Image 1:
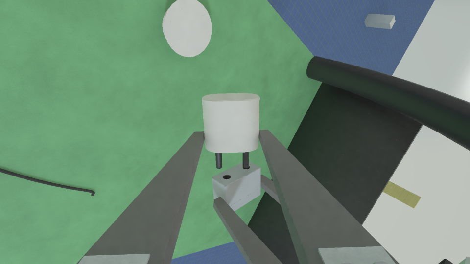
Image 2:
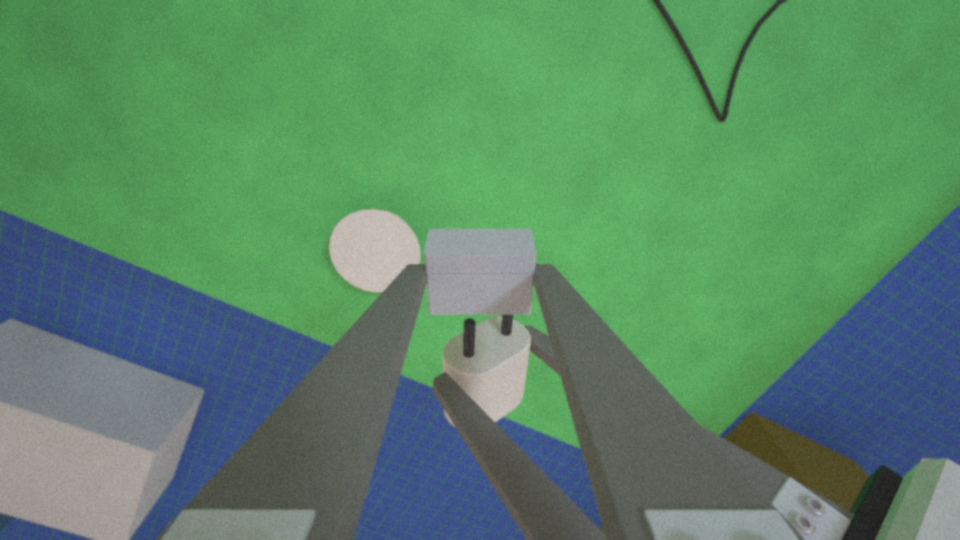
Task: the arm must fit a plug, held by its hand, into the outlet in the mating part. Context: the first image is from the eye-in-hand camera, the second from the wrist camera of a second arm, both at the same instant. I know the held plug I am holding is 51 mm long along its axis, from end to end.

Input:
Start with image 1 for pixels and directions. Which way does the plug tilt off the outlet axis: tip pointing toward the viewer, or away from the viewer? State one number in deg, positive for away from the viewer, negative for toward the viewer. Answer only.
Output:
-1

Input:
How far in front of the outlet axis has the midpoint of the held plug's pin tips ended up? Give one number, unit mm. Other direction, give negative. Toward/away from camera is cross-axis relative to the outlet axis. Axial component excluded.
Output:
2

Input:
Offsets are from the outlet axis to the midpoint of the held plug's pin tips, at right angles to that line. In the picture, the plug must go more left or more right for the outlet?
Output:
More right

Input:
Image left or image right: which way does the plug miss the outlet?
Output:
Image left

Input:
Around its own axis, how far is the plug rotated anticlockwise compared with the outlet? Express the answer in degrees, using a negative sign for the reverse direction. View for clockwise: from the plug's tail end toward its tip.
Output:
-40

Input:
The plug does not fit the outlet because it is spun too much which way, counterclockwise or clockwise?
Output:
clockwise

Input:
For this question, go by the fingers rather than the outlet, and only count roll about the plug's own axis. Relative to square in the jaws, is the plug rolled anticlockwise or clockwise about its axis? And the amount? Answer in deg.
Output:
0°
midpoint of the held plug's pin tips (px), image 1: (232, 167)
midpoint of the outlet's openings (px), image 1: (236, 171)
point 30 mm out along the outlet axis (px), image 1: (235, 134)
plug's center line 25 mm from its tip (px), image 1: (231, 134)
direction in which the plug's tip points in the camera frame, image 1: [0.02, 0.94, 0.34]
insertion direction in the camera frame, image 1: [0.04, 0.93, 0.37]
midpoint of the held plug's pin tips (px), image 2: (490, 310)
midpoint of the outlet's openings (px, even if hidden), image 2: (480, 300)
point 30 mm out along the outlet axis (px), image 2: (480, 358)
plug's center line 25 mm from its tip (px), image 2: (486, 358)
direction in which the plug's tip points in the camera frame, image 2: [0.04, -0.81, -0.59]
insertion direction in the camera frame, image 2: [0.00, -0.81, -0.59]
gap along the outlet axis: 5 mm
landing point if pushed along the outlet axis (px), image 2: (490, 299)
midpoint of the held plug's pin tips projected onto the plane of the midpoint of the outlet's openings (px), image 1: (232, 173)
